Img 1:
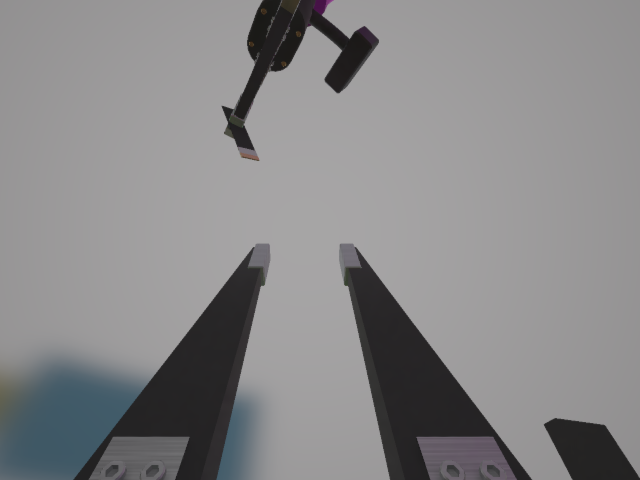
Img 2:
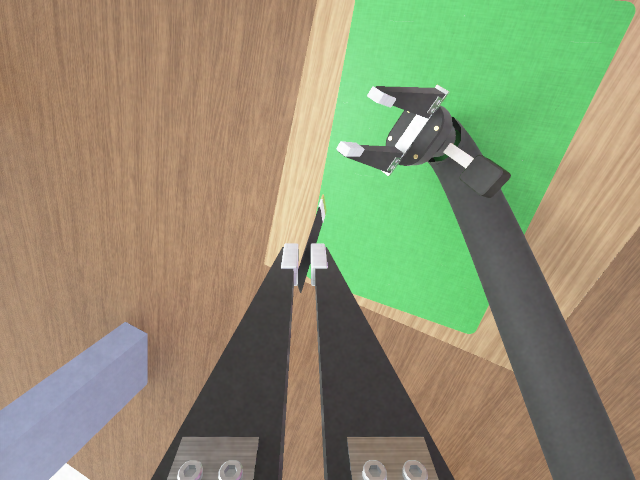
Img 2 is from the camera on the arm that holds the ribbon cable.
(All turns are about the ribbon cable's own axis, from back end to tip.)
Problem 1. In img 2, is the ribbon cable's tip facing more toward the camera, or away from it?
Away

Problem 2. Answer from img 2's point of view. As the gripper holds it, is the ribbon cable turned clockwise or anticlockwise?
Anticlockwise

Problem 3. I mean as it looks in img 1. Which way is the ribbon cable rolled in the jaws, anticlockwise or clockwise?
Clockwise
